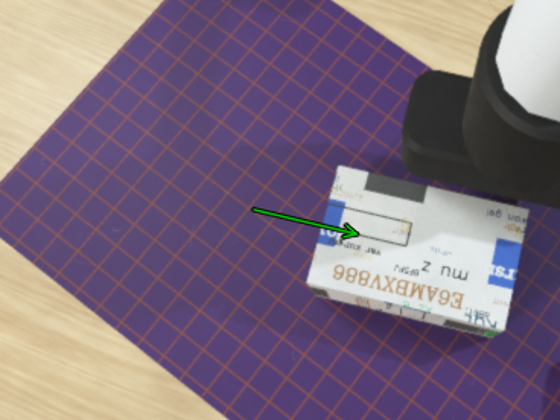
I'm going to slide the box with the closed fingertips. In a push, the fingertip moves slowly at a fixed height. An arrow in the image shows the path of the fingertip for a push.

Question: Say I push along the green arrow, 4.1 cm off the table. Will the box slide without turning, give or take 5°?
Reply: Yes

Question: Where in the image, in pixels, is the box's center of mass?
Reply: (417, 254)

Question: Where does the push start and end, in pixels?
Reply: From (253, 209) to (356, 233)
